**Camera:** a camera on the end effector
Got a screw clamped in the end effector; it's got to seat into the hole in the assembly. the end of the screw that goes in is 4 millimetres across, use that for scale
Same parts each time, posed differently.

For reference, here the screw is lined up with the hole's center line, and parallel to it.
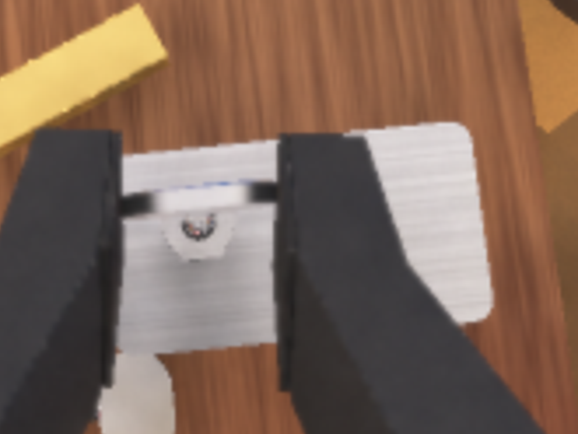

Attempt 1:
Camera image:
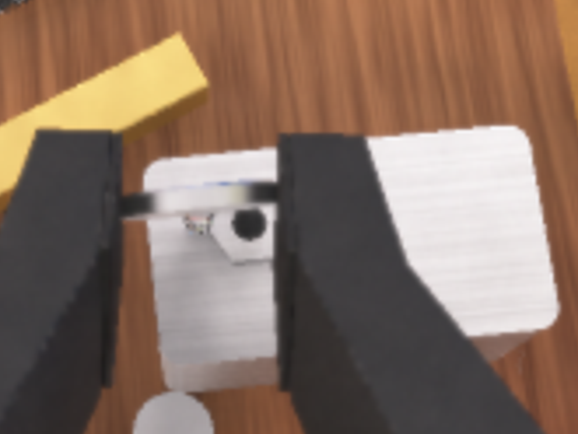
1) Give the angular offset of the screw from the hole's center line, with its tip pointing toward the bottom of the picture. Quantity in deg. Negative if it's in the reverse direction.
-9
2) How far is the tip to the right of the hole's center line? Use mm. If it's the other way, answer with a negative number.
-6.7
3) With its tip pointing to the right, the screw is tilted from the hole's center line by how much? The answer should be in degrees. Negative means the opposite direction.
1
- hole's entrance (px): (249, 223)

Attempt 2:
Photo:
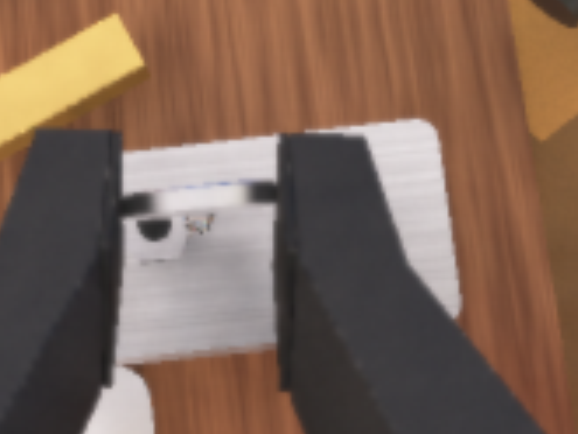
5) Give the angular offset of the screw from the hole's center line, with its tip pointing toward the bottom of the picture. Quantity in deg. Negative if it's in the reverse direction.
-3
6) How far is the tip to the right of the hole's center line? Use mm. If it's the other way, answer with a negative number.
6.4
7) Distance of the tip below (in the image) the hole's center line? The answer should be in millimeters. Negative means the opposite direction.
0.1
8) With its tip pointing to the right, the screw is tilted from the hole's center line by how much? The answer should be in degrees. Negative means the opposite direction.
-5
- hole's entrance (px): (154, 224)

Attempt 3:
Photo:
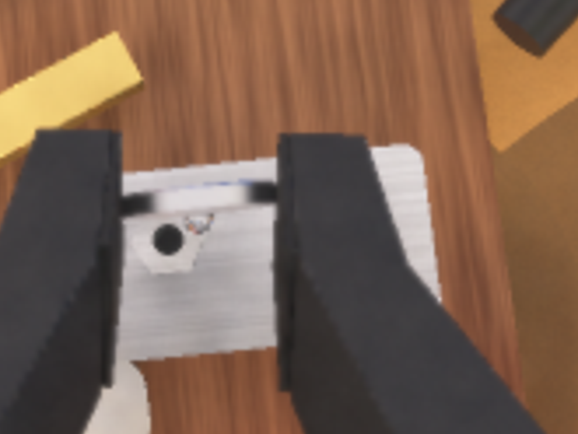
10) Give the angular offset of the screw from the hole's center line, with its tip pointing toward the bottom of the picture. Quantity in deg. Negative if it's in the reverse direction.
0
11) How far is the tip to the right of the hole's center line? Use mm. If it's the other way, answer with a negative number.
4.4
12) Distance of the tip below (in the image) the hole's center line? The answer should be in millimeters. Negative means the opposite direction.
-1.5
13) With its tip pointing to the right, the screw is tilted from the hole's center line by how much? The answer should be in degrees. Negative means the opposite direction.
0
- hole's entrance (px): (168, 239)
